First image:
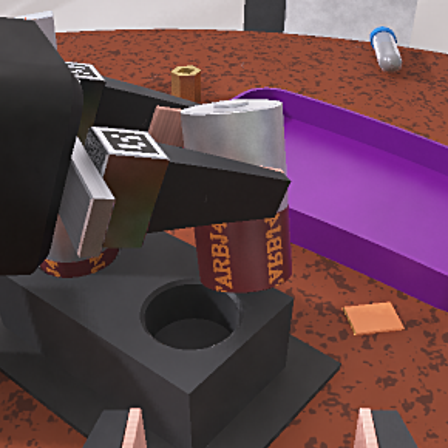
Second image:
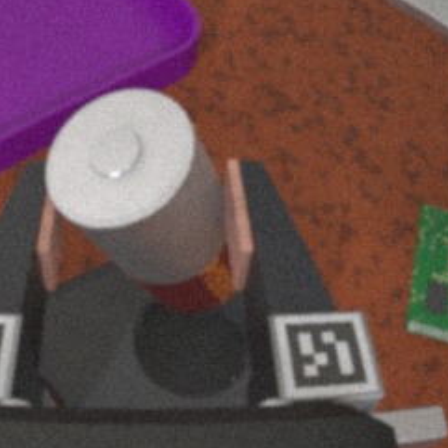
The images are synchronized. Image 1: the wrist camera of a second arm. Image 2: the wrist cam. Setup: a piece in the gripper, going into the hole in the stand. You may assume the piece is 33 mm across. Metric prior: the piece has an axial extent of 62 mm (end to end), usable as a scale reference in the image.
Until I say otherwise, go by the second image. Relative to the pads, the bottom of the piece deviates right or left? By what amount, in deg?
Right, 20°

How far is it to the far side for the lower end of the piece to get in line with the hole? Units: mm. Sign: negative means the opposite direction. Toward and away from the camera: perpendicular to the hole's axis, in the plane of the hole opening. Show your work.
The second image: bottom at (194, 258), hole at (195, 337)
The first image: bottom at (246, 275), hole at (191, 312)
Let g be the gap along the axis, d the offset away from the second image's camera, and s the offset to the right in the second image
s ≈ -6.6 mm
In the second image it looks 21.4 mm out along the axis: 0.22 g + 0.97 d + 0.08 s = 21.4
In the first image it looks 12.6 mm out along the axis: 0.72 g + 0.05 d - 0.69 s = 12.6
Solving: g = 9.8 mm, d = 20.4 mm
Answer: -20.4

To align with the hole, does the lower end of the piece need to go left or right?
Right

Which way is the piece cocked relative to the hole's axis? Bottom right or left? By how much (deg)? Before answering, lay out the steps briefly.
Bottom at (194, 258)
50 mm back along its center line: (135, 178)
If it were straight, that would be at (212, 179)
The difference has a component of 75.9 px left
At about 4.58 px/mm, that's 75.9 / 4.58 = 16.6 mm
Its top leans asin(16.6 / 50) = 19° that way, so its bottom points right
Answer: Right, 19°
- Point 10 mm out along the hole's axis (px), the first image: (190, 291)
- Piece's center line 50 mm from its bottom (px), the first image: (233, 137)
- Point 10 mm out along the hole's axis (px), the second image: (197, 329)
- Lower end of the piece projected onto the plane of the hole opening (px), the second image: (192, 269)
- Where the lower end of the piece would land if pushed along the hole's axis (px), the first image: (245, 295)
